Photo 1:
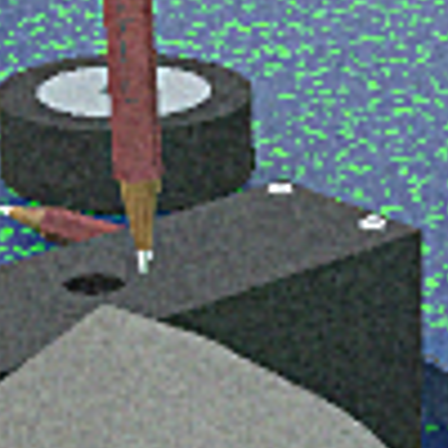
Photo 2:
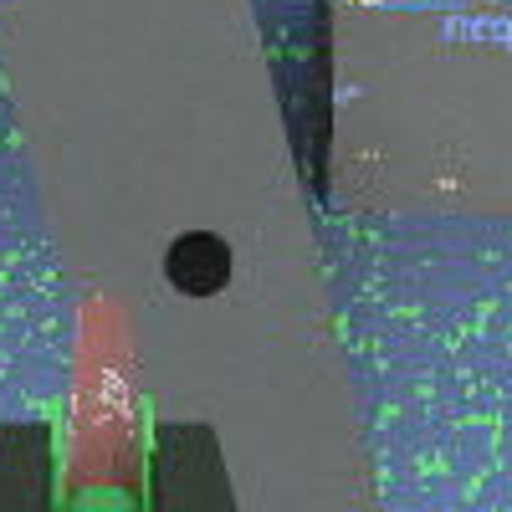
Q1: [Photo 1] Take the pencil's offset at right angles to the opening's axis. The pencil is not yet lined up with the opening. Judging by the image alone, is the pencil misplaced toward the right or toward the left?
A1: Toward the right
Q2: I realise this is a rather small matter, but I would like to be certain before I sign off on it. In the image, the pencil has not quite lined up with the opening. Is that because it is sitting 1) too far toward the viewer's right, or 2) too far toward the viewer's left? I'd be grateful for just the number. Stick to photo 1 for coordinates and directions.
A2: 1
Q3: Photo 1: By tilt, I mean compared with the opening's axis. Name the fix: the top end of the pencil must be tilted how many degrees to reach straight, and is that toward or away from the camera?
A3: 2 degrees toward the camera
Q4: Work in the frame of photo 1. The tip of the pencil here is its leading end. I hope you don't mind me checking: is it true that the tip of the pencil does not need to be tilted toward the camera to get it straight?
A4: Yes
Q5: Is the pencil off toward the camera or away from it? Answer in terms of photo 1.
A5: toward
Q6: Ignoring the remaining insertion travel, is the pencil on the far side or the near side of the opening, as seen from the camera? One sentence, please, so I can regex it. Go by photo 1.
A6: It is on the near side.
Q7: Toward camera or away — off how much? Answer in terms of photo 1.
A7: 10 mm toward the camera.
